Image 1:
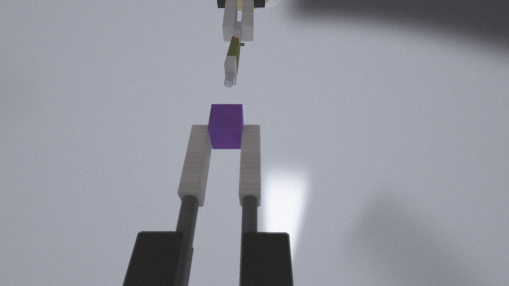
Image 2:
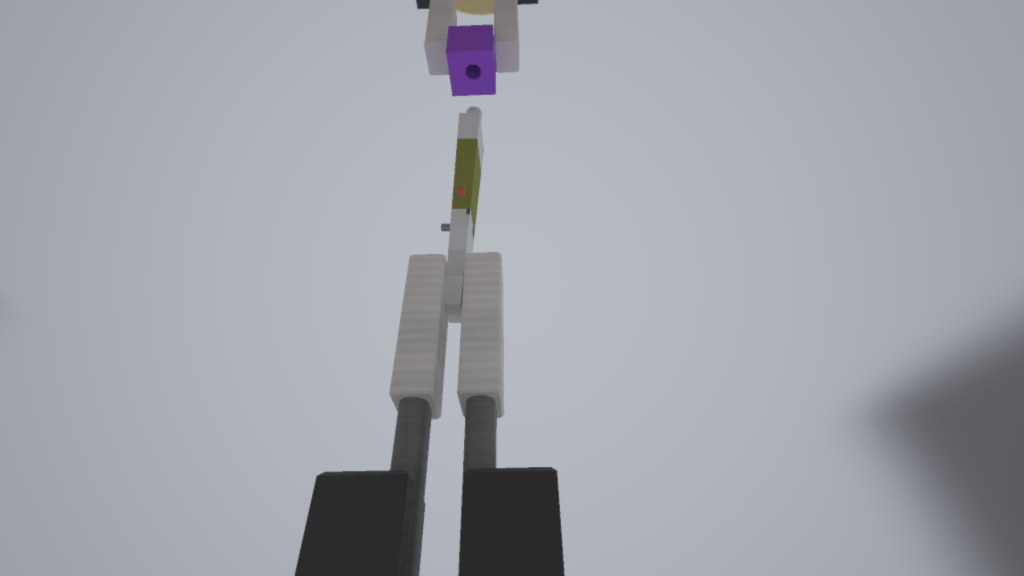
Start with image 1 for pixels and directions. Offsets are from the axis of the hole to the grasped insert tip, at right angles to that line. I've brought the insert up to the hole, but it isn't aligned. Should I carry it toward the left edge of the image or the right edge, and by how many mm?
The right edge, 1.1 mm

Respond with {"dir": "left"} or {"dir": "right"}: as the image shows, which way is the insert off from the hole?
{"dir": "left"}

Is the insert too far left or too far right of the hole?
left

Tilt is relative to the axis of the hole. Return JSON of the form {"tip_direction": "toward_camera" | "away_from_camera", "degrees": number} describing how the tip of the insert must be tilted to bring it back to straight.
{"tip_direction": "away_from_camera", "degrees": 1.8}

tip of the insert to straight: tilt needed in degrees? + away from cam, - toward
+1.8°

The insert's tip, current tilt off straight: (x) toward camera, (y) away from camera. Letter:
x

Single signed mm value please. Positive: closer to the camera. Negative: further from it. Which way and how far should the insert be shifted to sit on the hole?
-0.9

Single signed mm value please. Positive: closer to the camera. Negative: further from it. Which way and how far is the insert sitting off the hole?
0.9

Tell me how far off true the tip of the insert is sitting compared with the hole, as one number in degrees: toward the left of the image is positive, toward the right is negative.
2.8°

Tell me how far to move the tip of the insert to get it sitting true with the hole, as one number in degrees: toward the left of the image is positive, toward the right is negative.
-2.8°
